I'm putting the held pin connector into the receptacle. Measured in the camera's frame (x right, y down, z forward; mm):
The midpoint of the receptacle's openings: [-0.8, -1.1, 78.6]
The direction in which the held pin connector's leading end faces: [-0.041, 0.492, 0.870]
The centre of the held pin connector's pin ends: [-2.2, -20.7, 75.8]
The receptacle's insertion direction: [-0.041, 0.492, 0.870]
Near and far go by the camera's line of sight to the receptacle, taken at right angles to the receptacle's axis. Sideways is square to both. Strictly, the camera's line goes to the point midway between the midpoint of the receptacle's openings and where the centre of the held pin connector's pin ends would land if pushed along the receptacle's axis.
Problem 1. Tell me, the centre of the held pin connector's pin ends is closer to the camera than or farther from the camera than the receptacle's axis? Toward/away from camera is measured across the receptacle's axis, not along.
Farther
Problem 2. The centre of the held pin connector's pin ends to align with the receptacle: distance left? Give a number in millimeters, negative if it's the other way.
-2
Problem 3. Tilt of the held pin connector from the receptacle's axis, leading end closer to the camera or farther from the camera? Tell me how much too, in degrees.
0 degrees
